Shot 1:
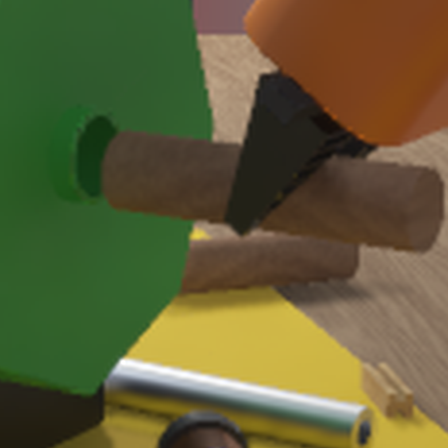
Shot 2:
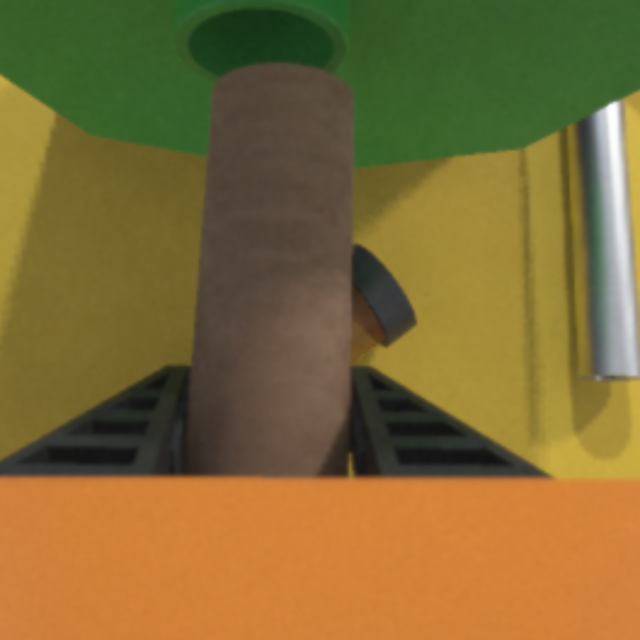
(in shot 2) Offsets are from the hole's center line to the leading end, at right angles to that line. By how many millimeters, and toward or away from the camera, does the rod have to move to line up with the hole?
4 mm toward the camera.

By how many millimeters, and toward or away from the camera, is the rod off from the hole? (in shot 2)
4 mm away from the camera.

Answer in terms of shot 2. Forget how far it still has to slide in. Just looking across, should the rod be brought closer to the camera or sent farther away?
closer

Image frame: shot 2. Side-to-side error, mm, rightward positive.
4 mm

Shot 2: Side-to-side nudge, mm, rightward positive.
-4 mm

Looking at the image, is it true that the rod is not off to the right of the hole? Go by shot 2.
No
